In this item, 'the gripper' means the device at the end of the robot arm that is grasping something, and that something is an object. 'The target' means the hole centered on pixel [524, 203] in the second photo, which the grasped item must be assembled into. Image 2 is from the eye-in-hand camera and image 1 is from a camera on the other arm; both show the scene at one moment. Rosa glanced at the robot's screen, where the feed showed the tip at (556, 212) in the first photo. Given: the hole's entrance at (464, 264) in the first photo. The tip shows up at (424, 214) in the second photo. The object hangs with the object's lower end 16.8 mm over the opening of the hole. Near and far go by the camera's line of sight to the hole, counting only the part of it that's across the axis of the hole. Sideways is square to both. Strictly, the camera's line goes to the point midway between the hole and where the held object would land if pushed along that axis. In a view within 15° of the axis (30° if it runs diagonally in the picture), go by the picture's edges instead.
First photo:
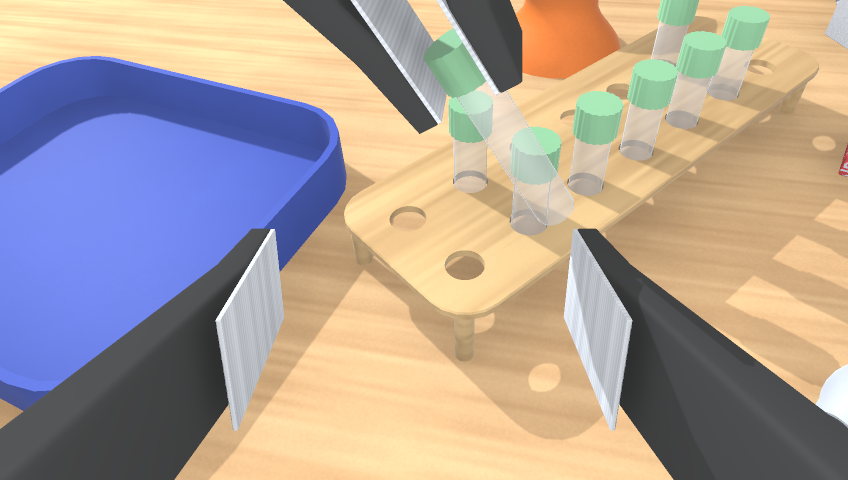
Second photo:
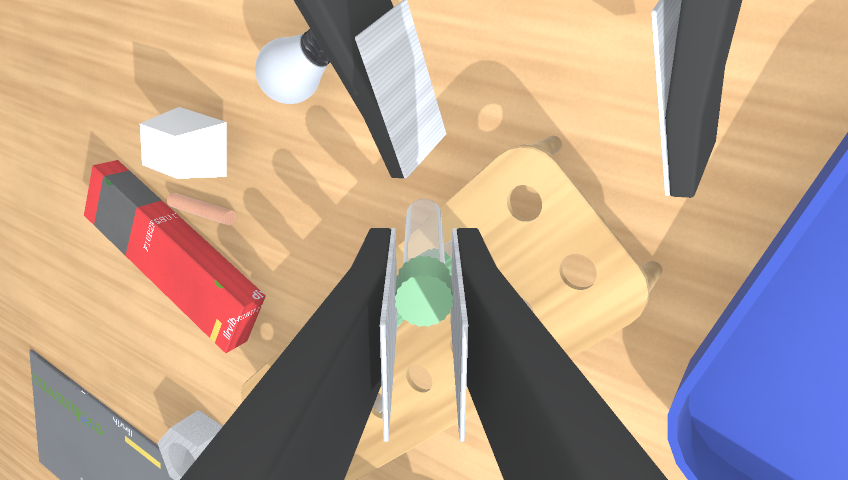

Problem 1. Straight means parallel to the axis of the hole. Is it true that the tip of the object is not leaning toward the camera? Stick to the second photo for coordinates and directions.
Yes
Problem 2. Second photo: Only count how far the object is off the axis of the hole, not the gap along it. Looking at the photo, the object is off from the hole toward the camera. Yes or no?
No
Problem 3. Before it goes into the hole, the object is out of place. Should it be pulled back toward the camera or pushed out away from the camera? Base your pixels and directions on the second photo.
Pulled back
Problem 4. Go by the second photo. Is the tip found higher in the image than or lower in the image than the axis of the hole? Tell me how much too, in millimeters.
higher, 10.5 mm
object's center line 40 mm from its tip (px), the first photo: (467, 71)
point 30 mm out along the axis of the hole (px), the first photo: (464, 170)
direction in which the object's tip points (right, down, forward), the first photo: [0.55, 0.66, 0.52]
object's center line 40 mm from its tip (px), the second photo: (424, 284)
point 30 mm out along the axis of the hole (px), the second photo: (473, 235)
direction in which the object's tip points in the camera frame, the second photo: [0.00, -0.40, 0.92]
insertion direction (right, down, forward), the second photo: [0.51, -0.29, 0.81]
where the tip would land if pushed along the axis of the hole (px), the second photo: (454, 198)
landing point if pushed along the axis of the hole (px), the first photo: (549, 262)
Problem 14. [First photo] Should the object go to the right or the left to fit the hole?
It should go to the left.
